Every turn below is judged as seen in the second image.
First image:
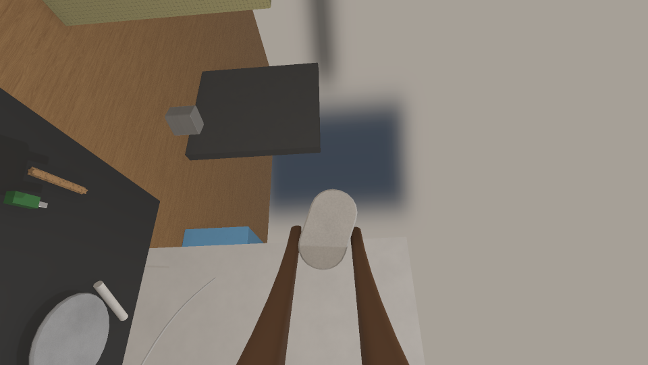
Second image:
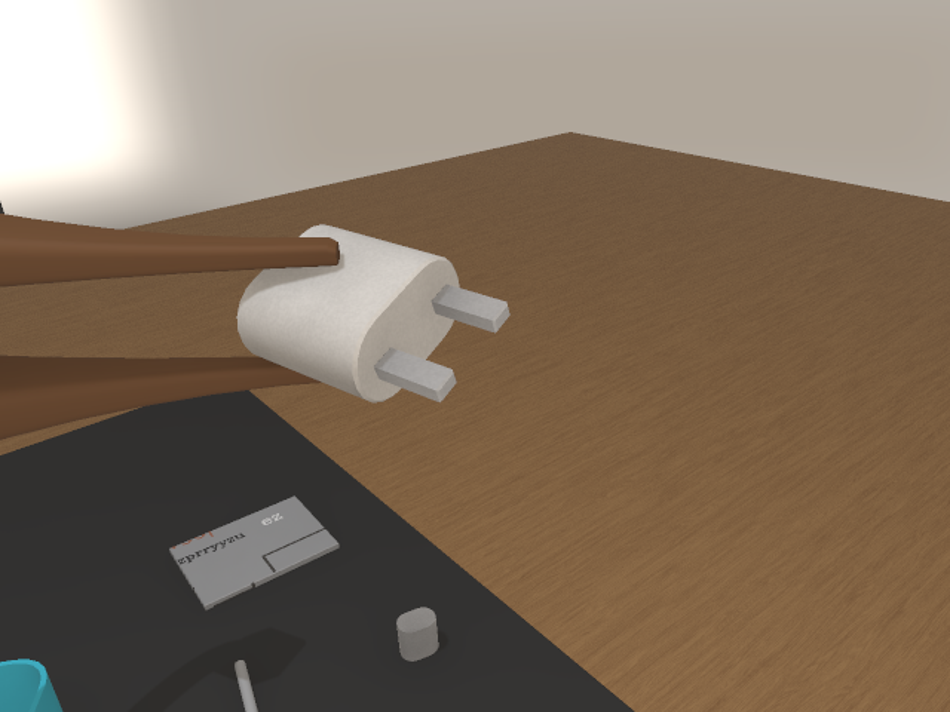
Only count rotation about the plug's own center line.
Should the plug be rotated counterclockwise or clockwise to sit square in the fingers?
clockwise
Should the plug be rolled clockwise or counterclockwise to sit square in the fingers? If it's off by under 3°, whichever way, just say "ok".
clockwise
